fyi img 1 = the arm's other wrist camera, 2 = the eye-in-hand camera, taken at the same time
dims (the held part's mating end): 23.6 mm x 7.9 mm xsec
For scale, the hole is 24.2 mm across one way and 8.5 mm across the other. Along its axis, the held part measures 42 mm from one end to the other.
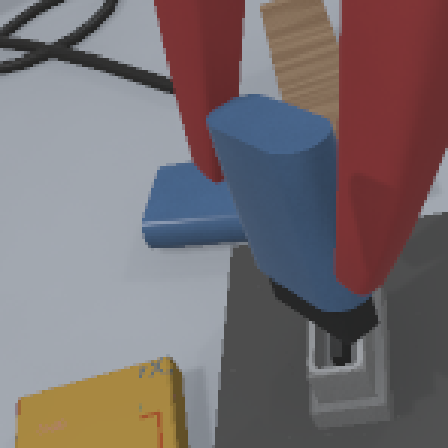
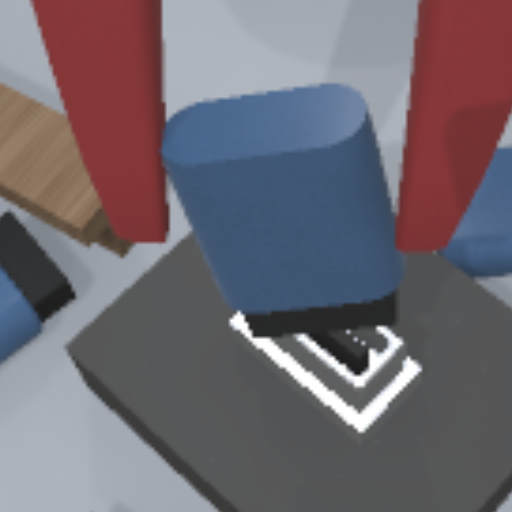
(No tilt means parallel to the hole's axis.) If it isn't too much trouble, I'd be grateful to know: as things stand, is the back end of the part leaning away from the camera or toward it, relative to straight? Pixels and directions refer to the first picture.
Away

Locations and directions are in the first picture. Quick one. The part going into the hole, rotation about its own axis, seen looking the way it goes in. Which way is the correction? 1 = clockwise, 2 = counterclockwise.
1

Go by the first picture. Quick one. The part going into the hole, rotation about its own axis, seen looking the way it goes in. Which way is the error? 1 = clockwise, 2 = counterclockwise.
2

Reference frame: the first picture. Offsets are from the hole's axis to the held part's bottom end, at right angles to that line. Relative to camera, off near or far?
Near

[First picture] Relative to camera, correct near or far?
Far

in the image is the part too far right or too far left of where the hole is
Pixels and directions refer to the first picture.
too far left

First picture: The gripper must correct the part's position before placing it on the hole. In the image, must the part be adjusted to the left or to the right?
To the right
